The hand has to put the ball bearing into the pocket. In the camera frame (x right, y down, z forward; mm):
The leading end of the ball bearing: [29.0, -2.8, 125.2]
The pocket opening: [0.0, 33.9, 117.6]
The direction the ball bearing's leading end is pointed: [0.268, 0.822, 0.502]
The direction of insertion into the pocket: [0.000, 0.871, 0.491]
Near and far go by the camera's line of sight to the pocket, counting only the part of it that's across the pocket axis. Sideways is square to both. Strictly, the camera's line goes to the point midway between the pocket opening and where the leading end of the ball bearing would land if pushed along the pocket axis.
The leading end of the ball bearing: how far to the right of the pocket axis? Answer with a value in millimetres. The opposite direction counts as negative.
25.1
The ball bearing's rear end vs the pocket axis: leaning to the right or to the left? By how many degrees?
Left, 15°
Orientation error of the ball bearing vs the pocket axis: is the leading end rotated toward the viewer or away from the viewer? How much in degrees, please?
Away, 4°
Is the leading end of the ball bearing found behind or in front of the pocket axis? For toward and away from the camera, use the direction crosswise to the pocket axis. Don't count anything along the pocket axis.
Behind
